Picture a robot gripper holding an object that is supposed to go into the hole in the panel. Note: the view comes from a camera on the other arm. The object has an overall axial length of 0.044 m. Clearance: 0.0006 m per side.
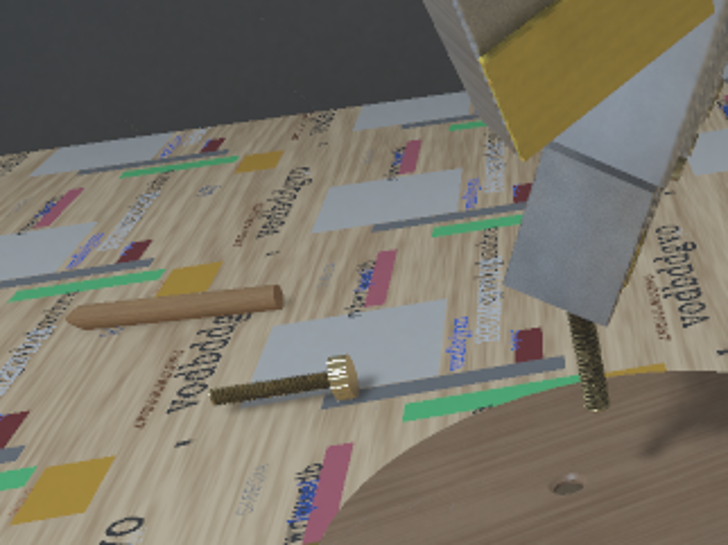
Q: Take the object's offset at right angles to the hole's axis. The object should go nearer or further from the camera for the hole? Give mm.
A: Further, 5.1 mm.
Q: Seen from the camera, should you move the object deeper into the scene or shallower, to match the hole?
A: Deeper
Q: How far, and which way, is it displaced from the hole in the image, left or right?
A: 10.4 mm right
